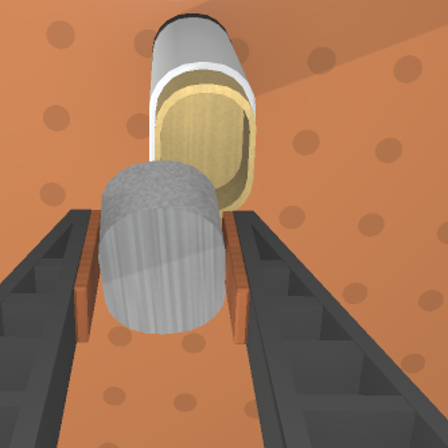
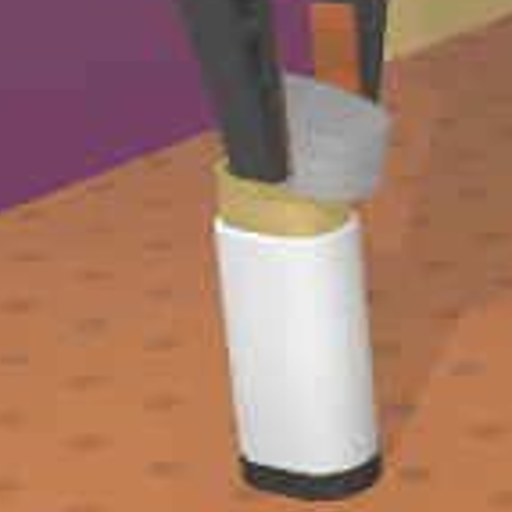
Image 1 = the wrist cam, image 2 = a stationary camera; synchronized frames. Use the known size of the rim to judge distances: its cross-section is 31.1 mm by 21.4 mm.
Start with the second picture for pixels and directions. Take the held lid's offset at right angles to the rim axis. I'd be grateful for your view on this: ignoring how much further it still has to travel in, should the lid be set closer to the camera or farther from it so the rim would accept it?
farther

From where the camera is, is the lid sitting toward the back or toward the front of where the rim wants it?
front

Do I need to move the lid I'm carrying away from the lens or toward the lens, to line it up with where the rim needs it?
I need to move it away from the lens.

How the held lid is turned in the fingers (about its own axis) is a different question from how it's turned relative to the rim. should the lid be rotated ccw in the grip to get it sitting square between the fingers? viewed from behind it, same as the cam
no

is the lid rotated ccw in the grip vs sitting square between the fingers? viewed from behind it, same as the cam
yes

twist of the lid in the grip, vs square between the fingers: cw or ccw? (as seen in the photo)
ccw

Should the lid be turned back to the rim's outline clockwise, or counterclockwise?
clockwise

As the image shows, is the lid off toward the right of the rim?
Yes

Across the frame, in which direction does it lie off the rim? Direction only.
right

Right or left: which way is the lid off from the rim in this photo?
It's off to the right.

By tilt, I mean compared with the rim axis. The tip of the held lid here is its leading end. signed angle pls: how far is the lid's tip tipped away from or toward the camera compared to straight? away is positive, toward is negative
+7°

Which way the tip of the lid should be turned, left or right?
It should be turned to the right.
